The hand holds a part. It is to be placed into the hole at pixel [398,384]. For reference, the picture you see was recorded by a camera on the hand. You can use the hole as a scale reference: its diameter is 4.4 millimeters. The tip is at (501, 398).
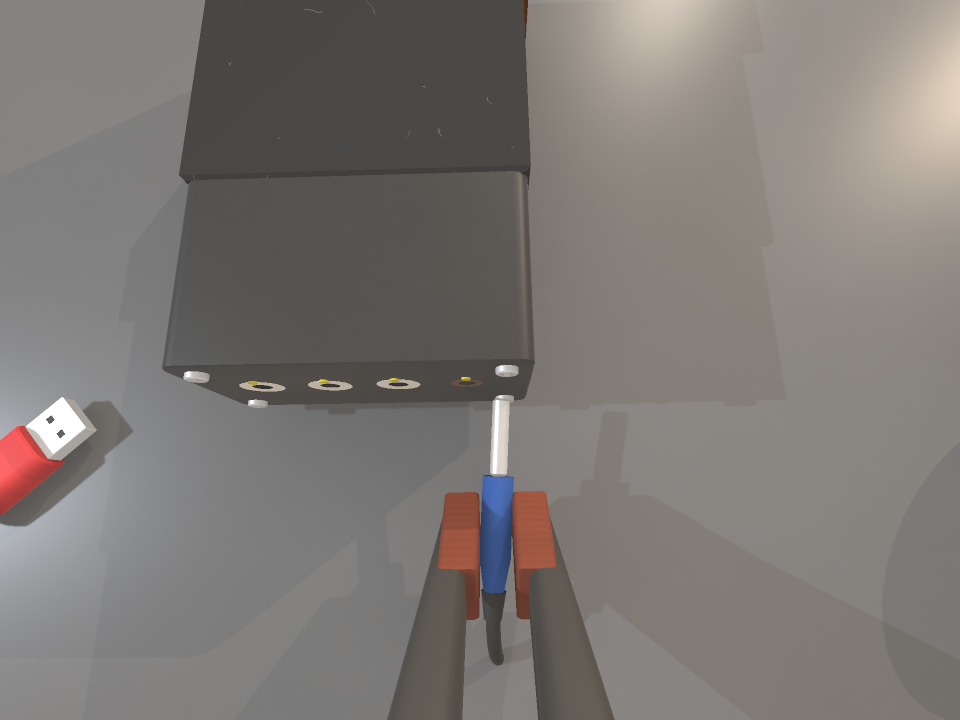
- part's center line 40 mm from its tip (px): (494, 575)
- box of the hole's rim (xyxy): [388, 382, 408, 386]
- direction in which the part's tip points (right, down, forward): [0.05, -0.99, 0.15]
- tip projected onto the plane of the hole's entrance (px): (501, 390)
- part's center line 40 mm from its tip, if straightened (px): (505, 579)

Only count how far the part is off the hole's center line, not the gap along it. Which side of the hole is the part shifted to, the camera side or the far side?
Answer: The far side, 6.4 mm.

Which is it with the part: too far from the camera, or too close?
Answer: Too far from the camera, 6.4 mm.

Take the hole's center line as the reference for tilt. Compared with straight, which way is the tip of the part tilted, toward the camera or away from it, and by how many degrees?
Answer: Toward the camera, 7°

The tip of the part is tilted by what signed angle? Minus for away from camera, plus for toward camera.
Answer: +7°

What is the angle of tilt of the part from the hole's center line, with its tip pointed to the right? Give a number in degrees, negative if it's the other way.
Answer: 3
